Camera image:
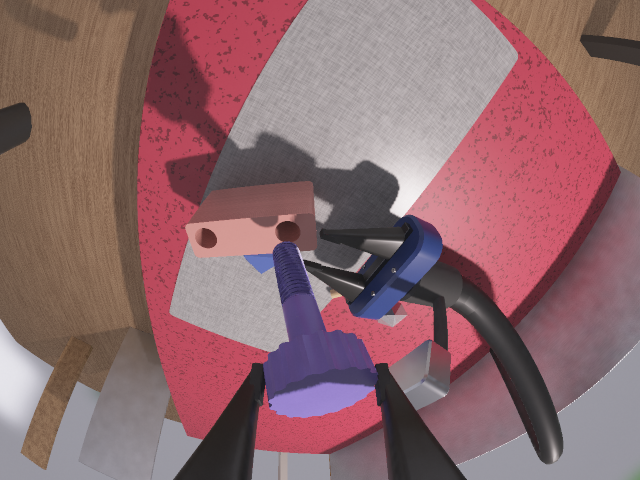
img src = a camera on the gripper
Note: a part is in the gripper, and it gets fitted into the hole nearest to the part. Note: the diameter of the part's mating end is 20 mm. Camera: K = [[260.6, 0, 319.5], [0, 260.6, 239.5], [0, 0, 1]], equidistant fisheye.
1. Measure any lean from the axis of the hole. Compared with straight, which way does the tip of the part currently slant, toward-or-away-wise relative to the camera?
Away from the camera
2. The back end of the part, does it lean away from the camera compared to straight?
No
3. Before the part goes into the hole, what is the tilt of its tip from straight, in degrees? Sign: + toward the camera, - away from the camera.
-3°
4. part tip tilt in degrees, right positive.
-11
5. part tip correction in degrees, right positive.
11
